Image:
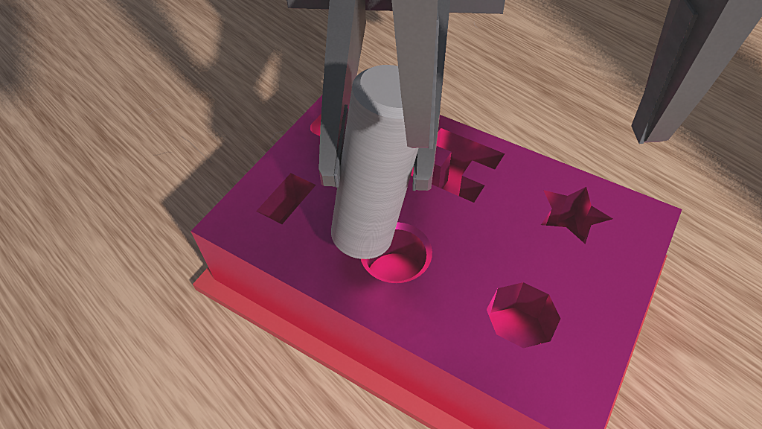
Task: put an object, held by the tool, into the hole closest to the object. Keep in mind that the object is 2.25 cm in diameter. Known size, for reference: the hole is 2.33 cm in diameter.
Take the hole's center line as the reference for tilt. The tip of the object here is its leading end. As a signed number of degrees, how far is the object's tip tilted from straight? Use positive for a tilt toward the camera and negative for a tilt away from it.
+3°

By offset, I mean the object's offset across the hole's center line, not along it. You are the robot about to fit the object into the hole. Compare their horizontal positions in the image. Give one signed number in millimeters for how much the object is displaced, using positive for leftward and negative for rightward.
+12.8 mm

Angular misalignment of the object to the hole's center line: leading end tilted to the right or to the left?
Left

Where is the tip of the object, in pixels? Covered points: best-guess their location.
[361, 236]

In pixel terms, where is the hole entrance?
[395, 251]

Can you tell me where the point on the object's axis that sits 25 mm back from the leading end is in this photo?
[370, 191]

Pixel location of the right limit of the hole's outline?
[426, 250]

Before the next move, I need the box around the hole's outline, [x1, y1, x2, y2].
[365, 226, 426, 278]

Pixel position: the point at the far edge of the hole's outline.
[394, 226]

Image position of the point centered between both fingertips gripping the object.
[375, 183]

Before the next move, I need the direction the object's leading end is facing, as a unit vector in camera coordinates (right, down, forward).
[-0.16, 0.63, 0.76]

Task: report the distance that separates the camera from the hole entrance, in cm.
21.5 cm

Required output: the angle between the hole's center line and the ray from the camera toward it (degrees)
33°

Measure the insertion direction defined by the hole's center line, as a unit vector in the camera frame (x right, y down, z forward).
[0.02, 0.60, 0.80]

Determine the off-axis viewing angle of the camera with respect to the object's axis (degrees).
38°

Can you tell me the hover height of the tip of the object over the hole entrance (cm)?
0.87 cm

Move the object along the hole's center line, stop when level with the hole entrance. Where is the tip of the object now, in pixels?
[362, 249]

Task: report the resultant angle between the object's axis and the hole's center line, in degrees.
10°
